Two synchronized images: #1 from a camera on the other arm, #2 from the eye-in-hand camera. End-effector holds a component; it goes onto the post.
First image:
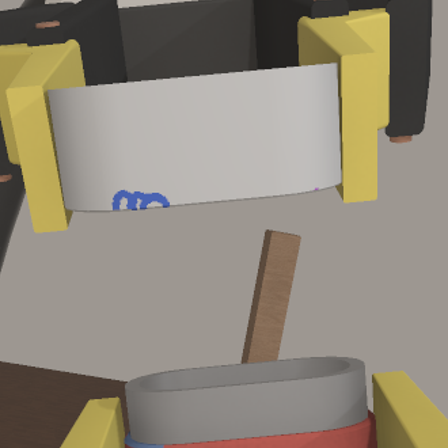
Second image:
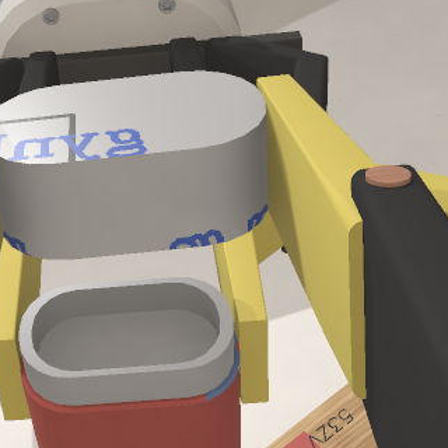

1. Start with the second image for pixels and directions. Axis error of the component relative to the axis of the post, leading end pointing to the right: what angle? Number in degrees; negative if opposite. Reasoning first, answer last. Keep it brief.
Leading end at (133, 207)
10 mm back along its center line: (127, 154)
If it were straight, that would be at (128, 160)
The difference has a component of 0.2 px to the left
At about 6.45 px/mm, that's 0.2 / 6.45 = 0.0 mm
Its rear end leans asin(0.0 / 10) = 0° that way
Answer: 0
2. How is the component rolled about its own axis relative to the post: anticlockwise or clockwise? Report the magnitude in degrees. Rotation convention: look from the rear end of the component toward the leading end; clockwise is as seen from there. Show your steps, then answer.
Across its leading end, its midline runs from (1, 220) to (266, 193)
Matched to the post, that would run from (1, 219) to (267, 194)
So it's rolled about 1° anticlockwise
Answer: 1 degree anticlockwise
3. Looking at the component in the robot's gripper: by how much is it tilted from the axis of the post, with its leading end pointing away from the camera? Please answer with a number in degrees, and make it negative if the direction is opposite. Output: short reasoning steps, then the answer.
If it were straight, the component would be seen about 46° from end-on
It's seen about 56° from end-on
Its rear end leans 56 - 46 = 10° further from the camera, so its leading end points nearer to the camera
Answer: -10
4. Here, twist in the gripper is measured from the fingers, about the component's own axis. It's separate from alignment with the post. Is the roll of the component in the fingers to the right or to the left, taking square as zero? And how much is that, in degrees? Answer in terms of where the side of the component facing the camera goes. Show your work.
Across its leading end, its midline runs from (1, 220) to (266, 193)
Square in the fingers, that would run from (1, 221) to (266, 192)
So it's rolled about 1° to the left
Answer: 1 degree left
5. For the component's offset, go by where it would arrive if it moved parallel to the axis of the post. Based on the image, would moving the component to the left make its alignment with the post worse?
No
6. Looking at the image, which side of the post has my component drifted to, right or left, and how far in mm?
Right, 3.8 mm
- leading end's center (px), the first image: (203, 193)
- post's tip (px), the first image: (244, 373)
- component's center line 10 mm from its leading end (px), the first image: (196, 126)
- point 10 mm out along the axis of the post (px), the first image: (238, 311)
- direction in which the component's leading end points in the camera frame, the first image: [0.09, 0.93, 0.35]
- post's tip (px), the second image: (125, 324)
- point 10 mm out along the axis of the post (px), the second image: (120, 288)
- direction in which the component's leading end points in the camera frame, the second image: [0.12, 0.88, 0.46]
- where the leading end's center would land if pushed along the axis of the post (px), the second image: (145, 322)
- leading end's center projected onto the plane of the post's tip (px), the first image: (221, 375)
